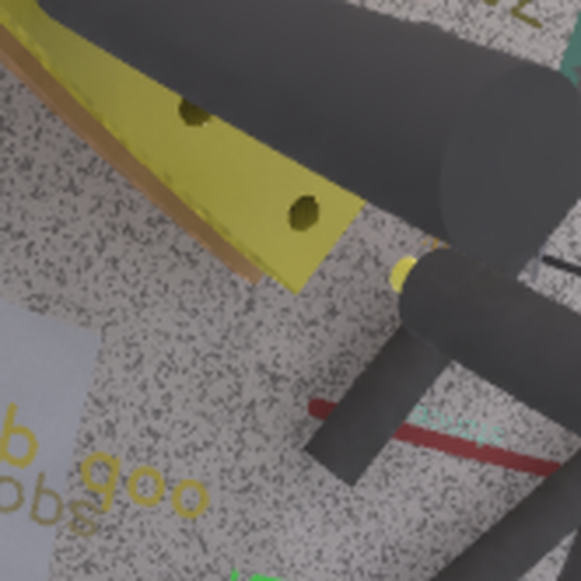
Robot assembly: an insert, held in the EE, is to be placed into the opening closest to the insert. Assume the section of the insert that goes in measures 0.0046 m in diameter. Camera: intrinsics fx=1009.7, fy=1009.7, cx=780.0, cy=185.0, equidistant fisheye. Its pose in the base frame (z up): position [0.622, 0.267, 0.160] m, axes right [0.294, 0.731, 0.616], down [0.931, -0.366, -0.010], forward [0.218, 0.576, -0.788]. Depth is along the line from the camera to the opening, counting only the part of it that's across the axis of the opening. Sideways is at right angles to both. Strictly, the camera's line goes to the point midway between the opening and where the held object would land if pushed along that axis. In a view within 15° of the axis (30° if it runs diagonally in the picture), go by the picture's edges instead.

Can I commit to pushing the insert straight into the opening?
Yes. It's lined up and straight, so guide it straight in.
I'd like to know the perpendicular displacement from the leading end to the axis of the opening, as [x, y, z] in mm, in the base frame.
[0.1, 0.1, -0.1]
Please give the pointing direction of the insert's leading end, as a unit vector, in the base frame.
[-0.42, -0.23, -0.88]
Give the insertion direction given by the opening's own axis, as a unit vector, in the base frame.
[-0.42, -0.23, -0.88]
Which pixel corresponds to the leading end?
[404, 274]
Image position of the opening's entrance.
[304, 214]
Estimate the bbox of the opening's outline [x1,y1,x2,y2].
[289, 195, 319, 232]
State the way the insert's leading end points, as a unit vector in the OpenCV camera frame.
[-0.83, -0.30, 0.47]
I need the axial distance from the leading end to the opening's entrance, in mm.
23.5 mm
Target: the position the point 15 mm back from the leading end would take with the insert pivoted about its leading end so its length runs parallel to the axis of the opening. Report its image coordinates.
[485, 320]
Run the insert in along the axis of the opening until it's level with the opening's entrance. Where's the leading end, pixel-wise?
[303, 213]
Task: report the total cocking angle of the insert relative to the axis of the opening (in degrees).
0°
